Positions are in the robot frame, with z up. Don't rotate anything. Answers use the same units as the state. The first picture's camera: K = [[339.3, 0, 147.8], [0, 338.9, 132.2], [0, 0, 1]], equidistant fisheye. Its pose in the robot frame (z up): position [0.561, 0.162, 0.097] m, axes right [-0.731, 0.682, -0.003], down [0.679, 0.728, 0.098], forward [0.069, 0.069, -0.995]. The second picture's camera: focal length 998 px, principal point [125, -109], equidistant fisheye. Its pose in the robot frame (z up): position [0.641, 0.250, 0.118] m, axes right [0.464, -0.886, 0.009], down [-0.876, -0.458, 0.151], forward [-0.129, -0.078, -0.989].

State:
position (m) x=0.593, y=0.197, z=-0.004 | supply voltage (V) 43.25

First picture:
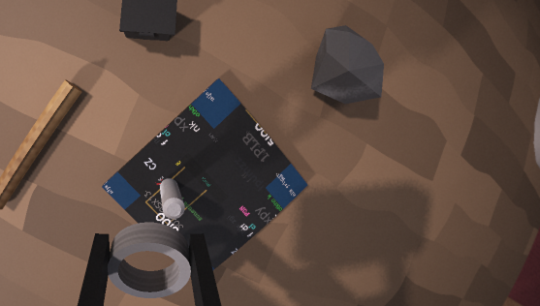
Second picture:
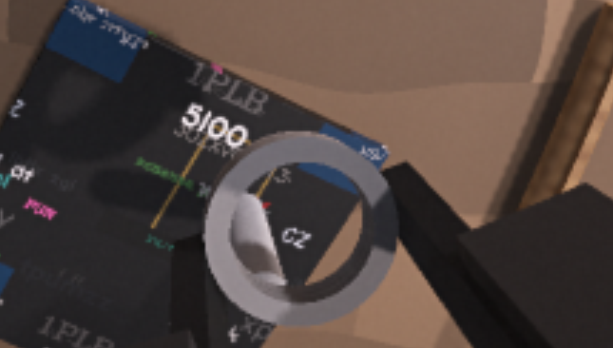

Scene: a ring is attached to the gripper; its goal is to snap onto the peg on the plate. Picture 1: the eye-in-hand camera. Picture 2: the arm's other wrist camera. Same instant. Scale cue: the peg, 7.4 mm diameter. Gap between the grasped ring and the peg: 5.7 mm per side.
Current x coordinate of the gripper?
0.593
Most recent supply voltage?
43.25 V
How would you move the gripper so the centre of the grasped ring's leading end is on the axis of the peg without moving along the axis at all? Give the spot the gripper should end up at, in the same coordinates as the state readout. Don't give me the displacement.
x=0.578, y=0.193, z=-0.004
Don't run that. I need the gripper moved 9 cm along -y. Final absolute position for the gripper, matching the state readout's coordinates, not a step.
x=0.593, y=0.107, z=-0.004
